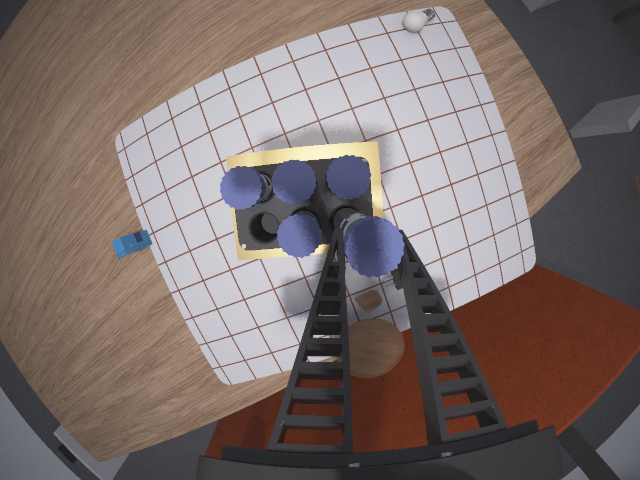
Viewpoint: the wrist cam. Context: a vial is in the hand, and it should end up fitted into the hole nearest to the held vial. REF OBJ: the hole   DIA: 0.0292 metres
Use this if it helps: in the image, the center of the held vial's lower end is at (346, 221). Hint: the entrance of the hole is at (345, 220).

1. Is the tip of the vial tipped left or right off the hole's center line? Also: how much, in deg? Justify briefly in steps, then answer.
Tip at (346, 221)
50 mm back along its center line: (354, 228)
If it were straight, that would be at (352, 228)
The difference has a component of 2.2 px right
At about 1.22 px/mm, that's 2.2 / 1.22 = 1.8 mm
Its back end leans asin(1.8 / 50) = 2° that way, so its tip points left
=> left, 2°
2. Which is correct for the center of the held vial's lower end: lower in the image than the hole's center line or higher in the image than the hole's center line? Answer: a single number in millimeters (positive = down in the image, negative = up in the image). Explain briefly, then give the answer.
Tip at (346, 221), hole at (345, 220)
Gap along the axis ≈ 2.9 mm
Pushed straight in, it lands at (346, 221)
Its miss has a component of 0.0 px down in the image
Scale that way ≈ 1.0 px/mm
Offset = 0.0 / 1.0 = 0.0 mm
=> 0.0
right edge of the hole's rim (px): (359, 221)
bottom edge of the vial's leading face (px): (346, 233)
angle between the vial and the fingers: 33°
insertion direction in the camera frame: [0.00, -0.18, 0.98]
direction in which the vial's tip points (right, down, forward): [-0.03, -0.18, 0.98]
